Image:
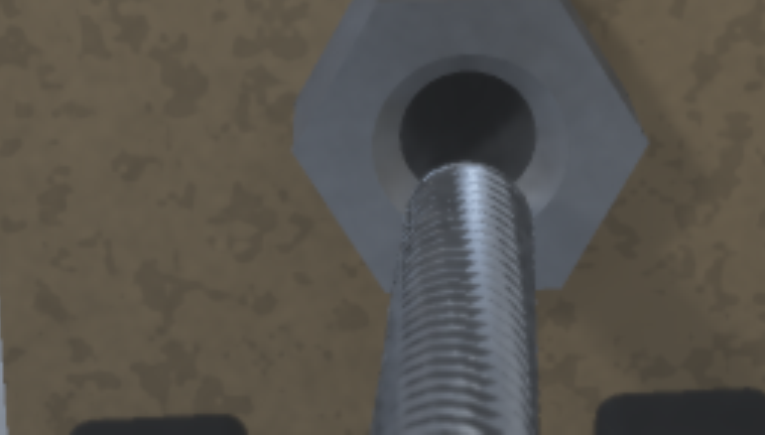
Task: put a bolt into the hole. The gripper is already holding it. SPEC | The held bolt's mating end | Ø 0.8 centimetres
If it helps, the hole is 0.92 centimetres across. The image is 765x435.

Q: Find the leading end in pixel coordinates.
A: (468, 221)
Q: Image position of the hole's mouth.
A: (470, 147)
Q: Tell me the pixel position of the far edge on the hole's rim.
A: (481, 211)
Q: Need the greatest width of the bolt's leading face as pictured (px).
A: 127 px
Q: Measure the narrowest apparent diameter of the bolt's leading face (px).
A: 119 px
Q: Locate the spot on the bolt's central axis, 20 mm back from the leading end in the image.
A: (458, 382)
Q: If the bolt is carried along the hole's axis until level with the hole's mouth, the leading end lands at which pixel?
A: (458, 160)
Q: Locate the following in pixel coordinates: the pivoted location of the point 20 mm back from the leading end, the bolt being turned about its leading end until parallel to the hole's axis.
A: (498, 403)
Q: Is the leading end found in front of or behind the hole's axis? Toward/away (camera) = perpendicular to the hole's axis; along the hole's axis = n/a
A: Behind
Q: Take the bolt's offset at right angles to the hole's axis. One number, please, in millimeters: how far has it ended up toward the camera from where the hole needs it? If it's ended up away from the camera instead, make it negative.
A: -1 mm
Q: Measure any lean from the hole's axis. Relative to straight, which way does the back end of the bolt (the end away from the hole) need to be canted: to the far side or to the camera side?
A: Far side
